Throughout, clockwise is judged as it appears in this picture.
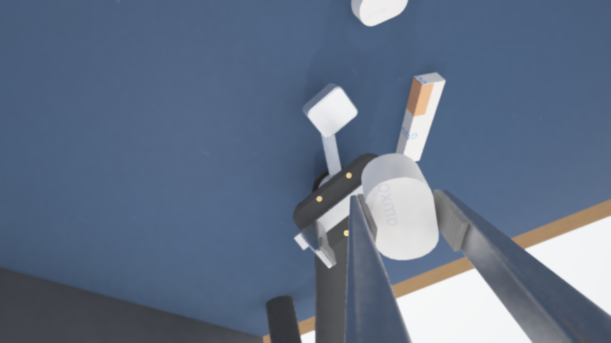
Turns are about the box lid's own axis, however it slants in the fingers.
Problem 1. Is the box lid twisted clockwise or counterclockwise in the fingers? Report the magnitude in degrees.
16.8° counterclockwise
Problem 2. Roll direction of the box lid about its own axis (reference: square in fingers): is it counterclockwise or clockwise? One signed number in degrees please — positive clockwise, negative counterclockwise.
-16.8
